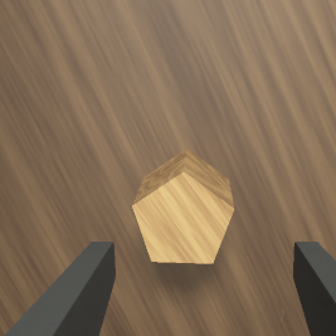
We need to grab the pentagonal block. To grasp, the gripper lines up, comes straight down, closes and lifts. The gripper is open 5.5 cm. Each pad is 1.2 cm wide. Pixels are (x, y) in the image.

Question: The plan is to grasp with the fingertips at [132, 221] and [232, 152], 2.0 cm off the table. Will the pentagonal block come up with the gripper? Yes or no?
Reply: Yes
